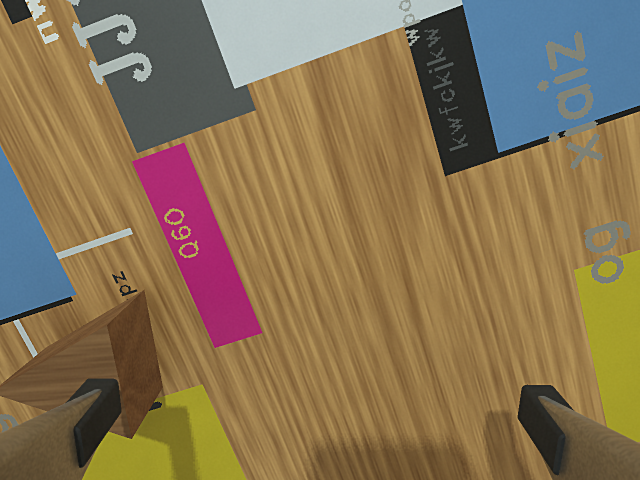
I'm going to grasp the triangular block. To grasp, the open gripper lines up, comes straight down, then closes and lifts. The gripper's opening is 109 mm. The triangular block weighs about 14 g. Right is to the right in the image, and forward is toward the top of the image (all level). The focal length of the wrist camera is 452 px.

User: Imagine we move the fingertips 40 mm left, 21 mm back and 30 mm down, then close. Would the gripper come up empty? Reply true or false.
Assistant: true

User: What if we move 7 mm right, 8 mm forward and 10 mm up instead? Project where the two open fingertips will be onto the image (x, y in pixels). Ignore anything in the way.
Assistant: [127, 391] and [566, 398]

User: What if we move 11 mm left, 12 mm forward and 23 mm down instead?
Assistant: [113, 320] and [456, 325]
